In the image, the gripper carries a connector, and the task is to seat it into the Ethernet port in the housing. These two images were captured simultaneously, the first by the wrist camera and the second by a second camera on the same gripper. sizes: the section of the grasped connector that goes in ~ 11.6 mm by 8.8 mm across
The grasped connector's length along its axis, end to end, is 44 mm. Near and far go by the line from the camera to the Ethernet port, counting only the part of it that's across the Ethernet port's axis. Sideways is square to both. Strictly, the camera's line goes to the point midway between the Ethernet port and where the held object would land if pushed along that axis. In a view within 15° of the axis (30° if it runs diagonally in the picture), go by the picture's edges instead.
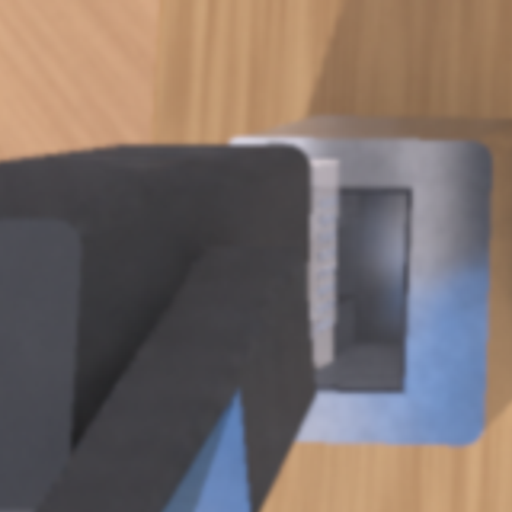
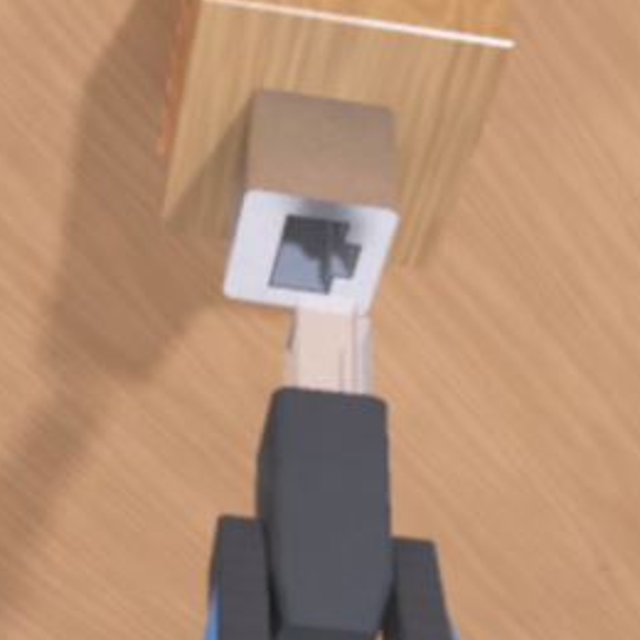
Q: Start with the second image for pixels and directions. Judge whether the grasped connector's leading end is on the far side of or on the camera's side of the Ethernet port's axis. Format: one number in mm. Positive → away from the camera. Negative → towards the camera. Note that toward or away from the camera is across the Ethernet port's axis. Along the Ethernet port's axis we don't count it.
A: 3

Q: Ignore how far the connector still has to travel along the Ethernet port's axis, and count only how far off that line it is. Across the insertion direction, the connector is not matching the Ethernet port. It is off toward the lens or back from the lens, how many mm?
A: Back from the lens, 3 mm.

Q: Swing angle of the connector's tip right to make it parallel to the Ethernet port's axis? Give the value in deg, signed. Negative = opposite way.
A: 1

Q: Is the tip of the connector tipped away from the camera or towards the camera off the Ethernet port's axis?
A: towards

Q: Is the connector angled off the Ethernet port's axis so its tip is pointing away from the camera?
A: no
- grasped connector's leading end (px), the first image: (284, 259)
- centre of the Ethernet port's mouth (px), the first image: (350, 289)
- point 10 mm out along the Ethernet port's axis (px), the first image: (307, 314)
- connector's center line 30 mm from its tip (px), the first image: (90, 322)
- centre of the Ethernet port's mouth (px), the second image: (308, 255)
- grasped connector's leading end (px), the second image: (319, 325)
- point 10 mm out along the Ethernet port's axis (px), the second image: (306, 316)
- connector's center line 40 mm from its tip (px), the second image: (320, 625)
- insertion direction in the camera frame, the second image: [0.08, -0.72, 0.69]
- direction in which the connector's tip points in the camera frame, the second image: [0.06, -0.75, 0.66]
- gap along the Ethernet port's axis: 8 mm
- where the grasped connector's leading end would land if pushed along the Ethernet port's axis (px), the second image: (320, 274)
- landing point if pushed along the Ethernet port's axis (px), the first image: (321, 241)
